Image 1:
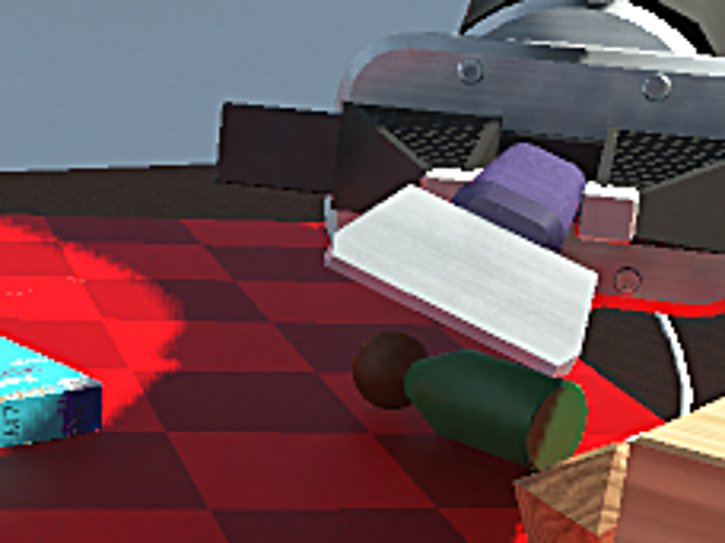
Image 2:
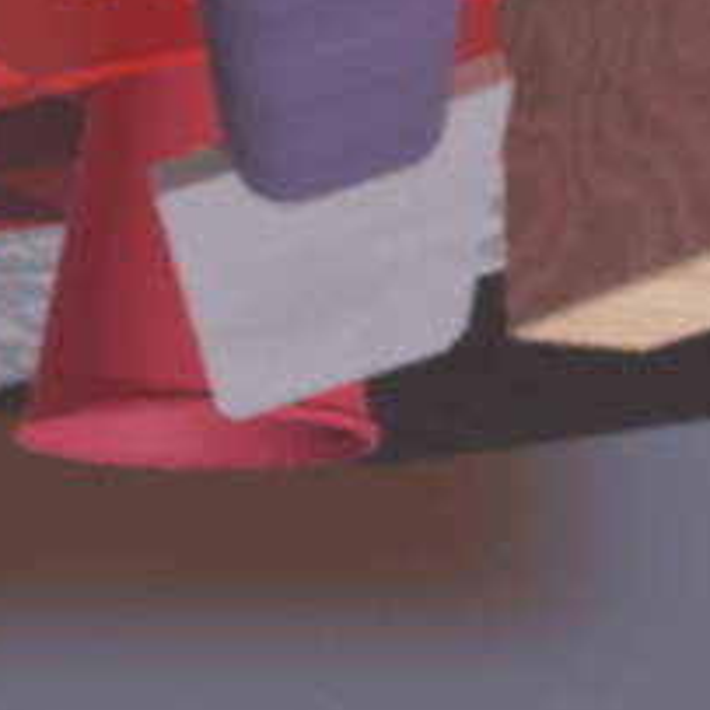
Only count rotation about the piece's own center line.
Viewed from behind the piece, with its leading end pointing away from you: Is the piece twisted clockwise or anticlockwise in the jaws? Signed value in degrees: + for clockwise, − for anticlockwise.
-19

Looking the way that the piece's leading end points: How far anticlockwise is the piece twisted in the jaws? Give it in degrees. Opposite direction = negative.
19

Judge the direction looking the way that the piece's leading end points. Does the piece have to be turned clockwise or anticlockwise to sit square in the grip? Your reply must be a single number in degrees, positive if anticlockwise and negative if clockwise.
-19

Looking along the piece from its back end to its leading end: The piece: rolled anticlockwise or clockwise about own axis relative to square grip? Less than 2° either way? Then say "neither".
Anticlockwise
